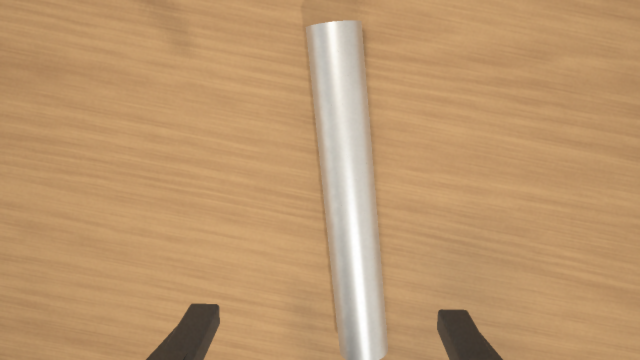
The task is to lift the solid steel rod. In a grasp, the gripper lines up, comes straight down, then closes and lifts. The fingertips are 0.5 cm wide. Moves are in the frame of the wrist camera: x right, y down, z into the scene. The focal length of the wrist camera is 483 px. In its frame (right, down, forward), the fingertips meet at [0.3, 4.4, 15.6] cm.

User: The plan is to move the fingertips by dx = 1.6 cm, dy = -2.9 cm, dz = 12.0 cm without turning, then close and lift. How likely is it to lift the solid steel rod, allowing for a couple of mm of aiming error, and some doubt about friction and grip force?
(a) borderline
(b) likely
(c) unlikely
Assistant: c
